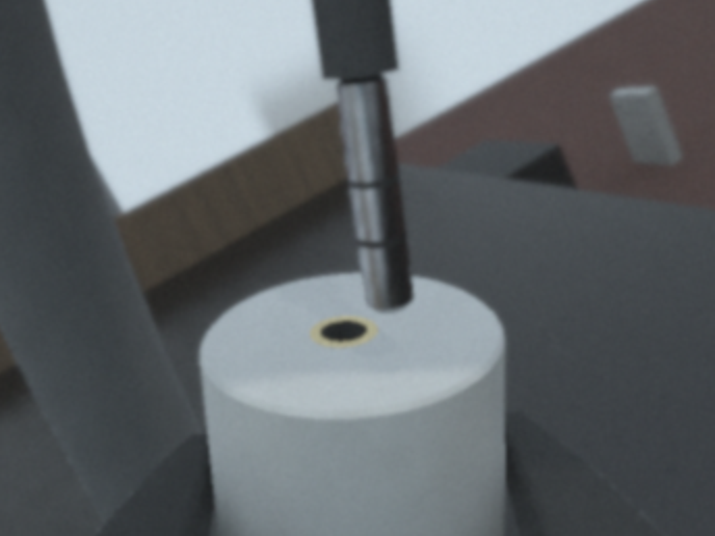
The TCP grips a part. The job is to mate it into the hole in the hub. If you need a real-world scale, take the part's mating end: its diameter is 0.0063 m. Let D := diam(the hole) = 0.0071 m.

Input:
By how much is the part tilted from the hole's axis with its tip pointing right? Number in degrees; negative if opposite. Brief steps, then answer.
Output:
Tip at [390, 306]
30 mm back along its center line: [360, 73]
If it were straight, that would be at [381, 72]
The difference has a component of 20.3 px left
At about 8.36 px/mm, that's 20.3 / 8.36 = 2.4 mm
Its tail end leans asin(2.4 / 30) = 5° that way, so its tip points right
=> 5

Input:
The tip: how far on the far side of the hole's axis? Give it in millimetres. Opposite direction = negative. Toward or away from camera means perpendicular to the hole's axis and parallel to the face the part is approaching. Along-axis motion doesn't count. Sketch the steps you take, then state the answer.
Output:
Tip at [390, 306], hole at [343, 331]
Gap along the axis ≈ 8.7 mm
Pushed straight in, it lands at [393, 367]
Its miss has a component of 39.2 px toward the camera
Scale that way ≈ 3.47 px/mm
Offset = 39.2 / 3.47 = 11.3 mm
=> -11.3
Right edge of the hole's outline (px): [367, 329]
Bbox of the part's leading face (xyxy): [373, 298, 408, 313]
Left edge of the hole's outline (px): [319, 332]
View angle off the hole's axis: 64°
